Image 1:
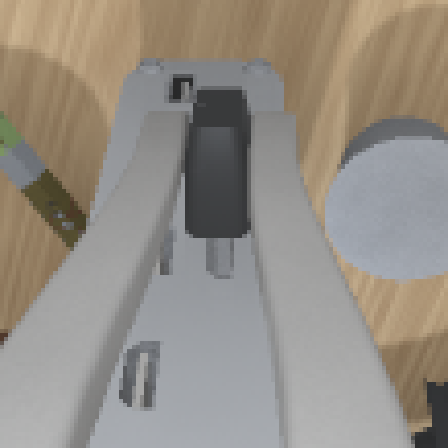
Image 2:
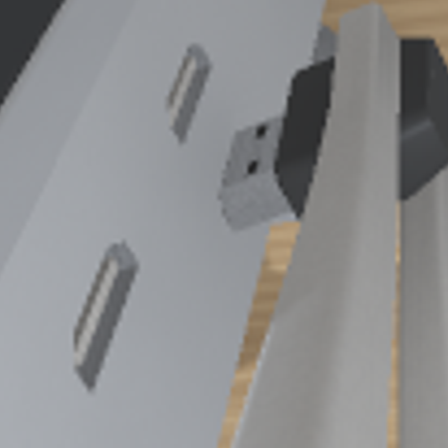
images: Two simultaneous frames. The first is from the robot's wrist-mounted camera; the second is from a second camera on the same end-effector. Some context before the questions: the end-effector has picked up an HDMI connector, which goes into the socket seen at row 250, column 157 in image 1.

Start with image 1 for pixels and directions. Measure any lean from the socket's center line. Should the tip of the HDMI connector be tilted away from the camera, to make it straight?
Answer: Yes
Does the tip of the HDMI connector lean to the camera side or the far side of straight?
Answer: It leans to the camera side, by 3°.
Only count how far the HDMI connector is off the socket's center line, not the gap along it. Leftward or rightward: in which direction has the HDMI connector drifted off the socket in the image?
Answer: Rightward
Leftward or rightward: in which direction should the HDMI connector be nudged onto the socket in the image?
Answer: Leftward
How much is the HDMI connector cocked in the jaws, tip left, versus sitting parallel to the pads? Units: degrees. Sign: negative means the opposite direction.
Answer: 0
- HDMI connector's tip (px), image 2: (234, 175)
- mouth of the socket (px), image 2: (188, 87)
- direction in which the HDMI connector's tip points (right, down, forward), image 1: [0.00, 0.90, 0.43]
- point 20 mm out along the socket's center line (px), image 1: (153, 150)
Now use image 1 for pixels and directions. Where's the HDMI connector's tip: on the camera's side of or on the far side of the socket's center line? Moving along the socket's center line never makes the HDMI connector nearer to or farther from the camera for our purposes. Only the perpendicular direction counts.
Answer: camera's side
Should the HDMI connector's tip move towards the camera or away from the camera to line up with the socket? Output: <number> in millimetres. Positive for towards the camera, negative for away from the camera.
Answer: -5
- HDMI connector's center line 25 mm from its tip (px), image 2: (421, 103)
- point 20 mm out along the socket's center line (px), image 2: (334, 35)
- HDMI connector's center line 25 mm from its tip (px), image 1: (218, 121)
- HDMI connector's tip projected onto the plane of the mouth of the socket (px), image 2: (222, 179)
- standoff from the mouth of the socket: 2 mm
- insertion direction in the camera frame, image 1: [0.00, 0.88, 0.48]
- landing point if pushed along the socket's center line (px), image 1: (220, 264)
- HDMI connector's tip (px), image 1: (220, 256)
